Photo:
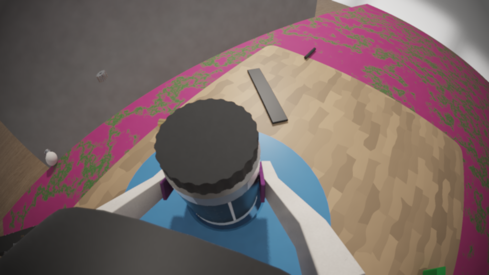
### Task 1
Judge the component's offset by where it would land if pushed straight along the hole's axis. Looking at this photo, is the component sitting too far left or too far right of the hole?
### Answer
It's sitting too far left.
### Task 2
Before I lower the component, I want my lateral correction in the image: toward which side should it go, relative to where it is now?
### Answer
The right.
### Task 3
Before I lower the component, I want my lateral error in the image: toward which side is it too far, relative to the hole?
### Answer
The left.
